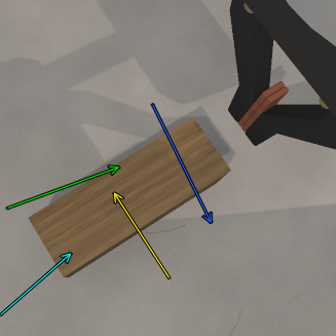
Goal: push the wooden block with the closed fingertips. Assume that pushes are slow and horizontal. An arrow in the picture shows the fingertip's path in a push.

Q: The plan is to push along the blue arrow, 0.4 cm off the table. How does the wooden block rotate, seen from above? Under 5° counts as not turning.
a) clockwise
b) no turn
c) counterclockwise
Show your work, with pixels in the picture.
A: The push goes from [152, 104] to [210, 222].
In the picture, it goes mostly down.
The center of mass is at [129, 198].
The push's line passes right of the center of mass.
Pushing down, right of the center of mass, turns it clockwise.
Answer: a
